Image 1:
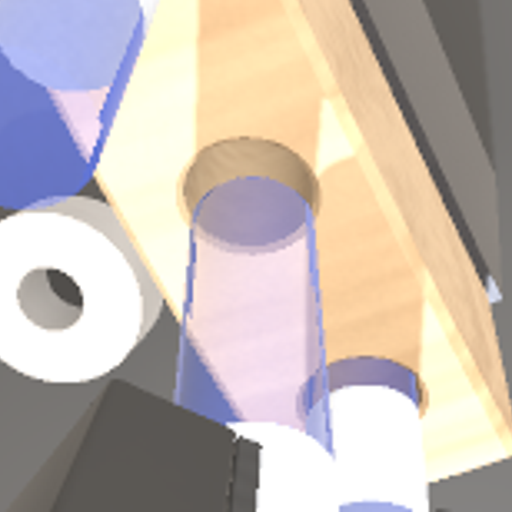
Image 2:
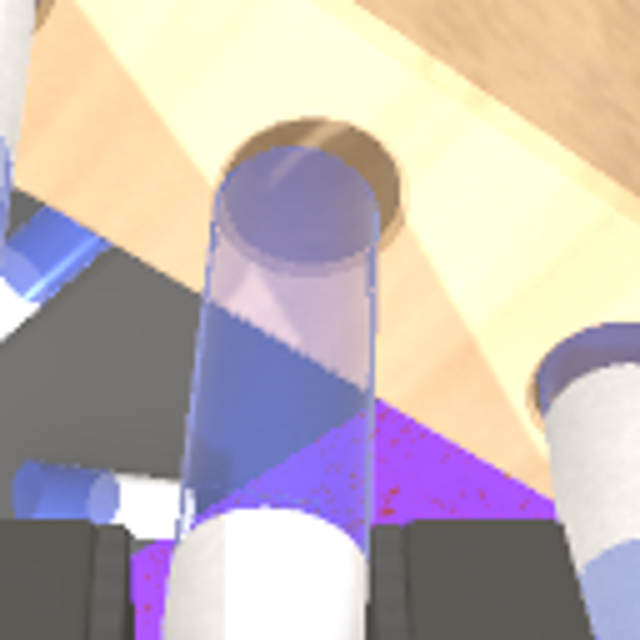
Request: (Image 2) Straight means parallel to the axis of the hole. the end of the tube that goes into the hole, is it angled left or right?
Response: right
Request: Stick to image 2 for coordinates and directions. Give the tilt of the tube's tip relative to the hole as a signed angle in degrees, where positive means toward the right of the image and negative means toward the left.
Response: +3°
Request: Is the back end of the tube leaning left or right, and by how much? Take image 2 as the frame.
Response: Left, 3°
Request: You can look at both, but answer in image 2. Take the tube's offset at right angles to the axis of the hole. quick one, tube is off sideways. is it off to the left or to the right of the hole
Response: to the left
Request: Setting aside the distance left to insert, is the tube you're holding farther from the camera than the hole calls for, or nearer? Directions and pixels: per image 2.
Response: Nearer
